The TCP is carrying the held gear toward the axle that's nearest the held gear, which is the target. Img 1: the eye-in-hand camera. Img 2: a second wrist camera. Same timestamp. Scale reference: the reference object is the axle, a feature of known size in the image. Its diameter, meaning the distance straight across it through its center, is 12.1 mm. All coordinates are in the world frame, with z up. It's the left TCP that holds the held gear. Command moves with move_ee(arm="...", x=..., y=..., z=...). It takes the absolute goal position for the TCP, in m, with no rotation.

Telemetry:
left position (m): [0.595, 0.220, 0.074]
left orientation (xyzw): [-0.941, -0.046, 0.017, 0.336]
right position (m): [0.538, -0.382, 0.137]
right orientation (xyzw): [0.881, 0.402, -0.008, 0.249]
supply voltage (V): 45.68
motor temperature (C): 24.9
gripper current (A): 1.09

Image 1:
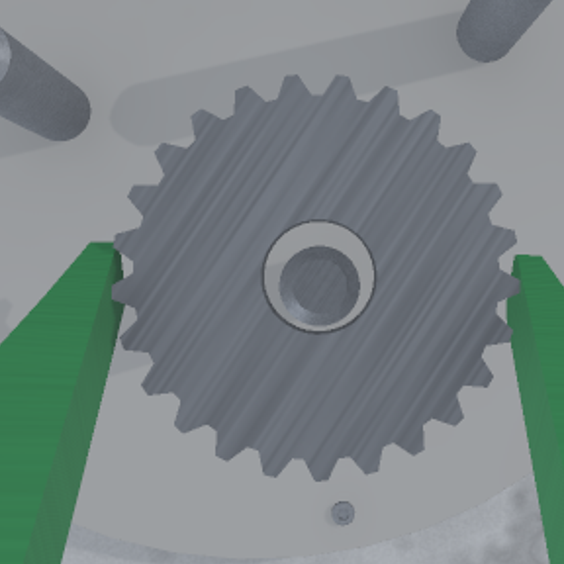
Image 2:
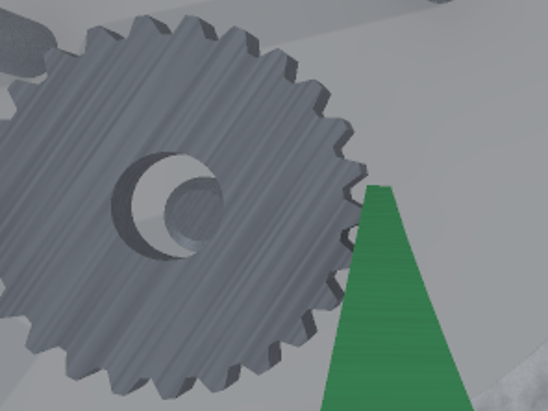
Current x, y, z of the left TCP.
[0.595, 0.220, 0.074]
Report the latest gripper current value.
1.09 A
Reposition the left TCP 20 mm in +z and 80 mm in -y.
move_ee(arm="left", x=0.595, y=0.140, z=0.094)
